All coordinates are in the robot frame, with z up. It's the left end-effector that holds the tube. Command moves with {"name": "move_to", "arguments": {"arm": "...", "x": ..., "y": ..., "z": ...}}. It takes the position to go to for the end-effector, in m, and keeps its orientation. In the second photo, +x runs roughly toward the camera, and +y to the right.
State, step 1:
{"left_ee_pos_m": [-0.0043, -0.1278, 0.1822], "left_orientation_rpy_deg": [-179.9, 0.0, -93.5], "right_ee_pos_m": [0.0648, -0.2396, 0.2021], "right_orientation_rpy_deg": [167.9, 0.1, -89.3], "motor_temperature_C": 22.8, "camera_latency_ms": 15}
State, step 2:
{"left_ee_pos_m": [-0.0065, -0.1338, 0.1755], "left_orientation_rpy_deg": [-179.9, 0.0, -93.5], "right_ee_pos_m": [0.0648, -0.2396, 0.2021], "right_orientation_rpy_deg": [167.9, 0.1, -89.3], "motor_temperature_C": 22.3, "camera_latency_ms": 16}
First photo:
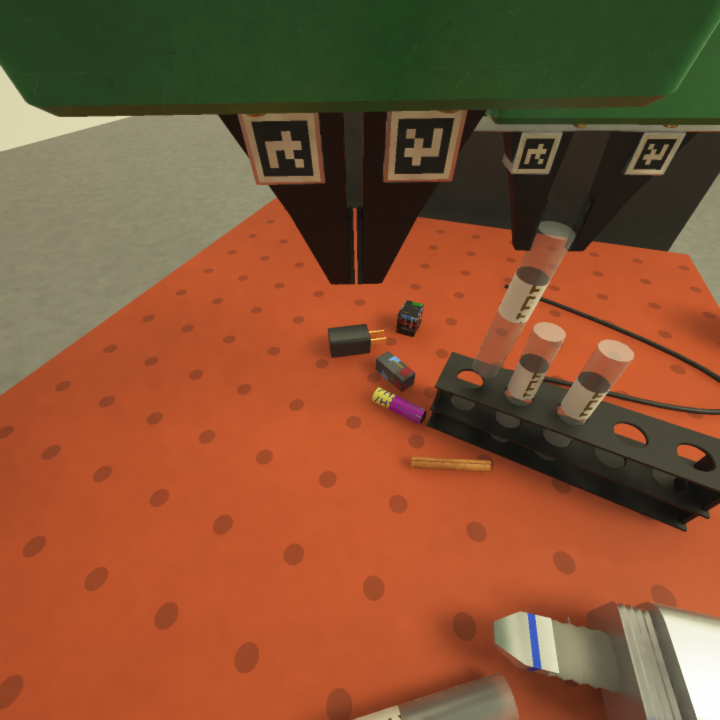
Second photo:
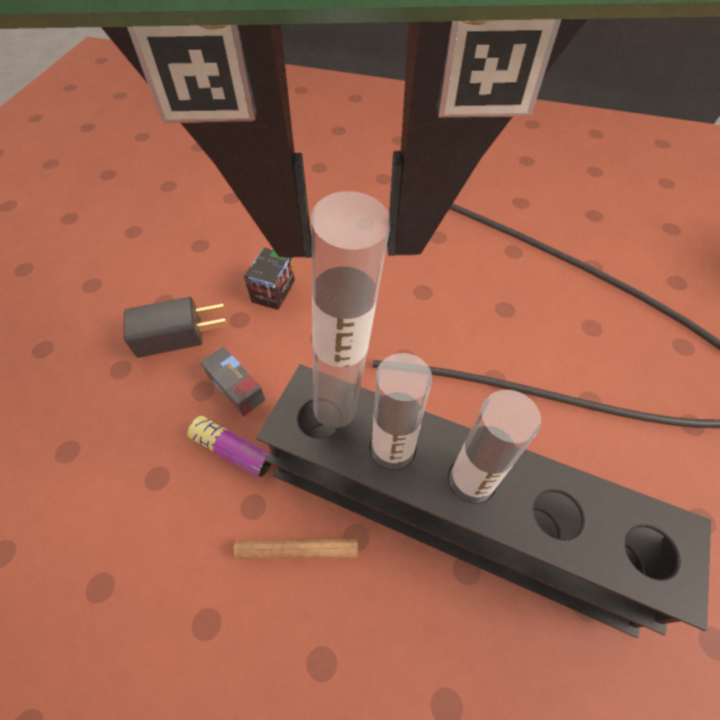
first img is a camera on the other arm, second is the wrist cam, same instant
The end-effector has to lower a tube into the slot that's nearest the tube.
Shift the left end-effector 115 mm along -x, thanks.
{"name": "move_to", "arguments": {"arm": "left", "x": -0.1215, "y": -0.1338, "z": 0.1755}}
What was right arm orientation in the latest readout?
[167.9, 0.1, -89.3]
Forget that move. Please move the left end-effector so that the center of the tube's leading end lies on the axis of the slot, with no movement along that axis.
{"name": "move_to", "arguments": {"arm": "left", "x": -0.0087, "y": -0.1417, "z": 0.1755}}
